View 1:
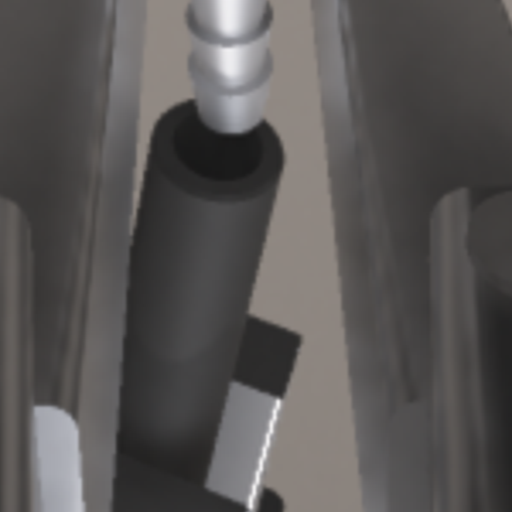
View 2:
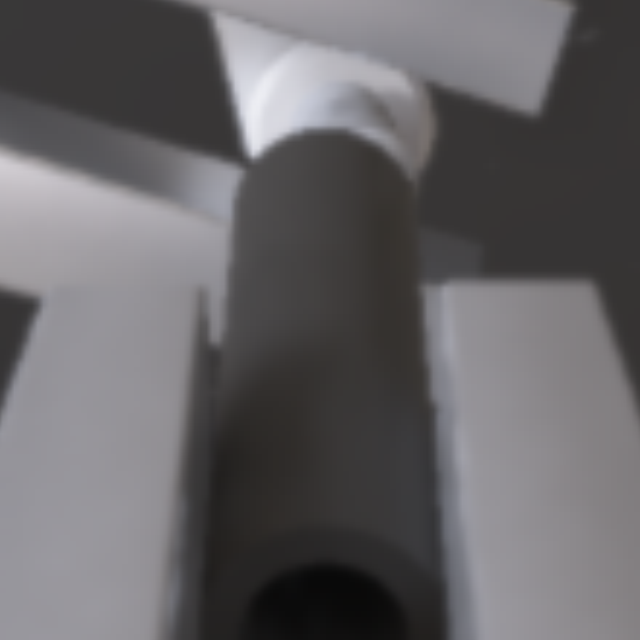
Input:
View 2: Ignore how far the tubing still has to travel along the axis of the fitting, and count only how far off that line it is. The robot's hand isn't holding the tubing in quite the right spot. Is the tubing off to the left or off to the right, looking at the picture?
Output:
It's off to the left.

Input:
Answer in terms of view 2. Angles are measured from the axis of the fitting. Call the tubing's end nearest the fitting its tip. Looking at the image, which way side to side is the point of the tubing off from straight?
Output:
Right

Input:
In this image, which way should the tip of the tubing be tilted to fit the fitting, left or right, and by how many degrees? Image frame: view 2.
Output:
Left, 4.8 degrees

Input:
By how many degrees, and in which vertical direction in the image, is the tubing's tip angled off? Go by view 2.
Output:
9.0° up

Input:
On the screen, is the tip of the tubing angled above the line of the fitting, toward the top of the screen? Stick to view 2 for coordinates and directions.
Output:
Yes
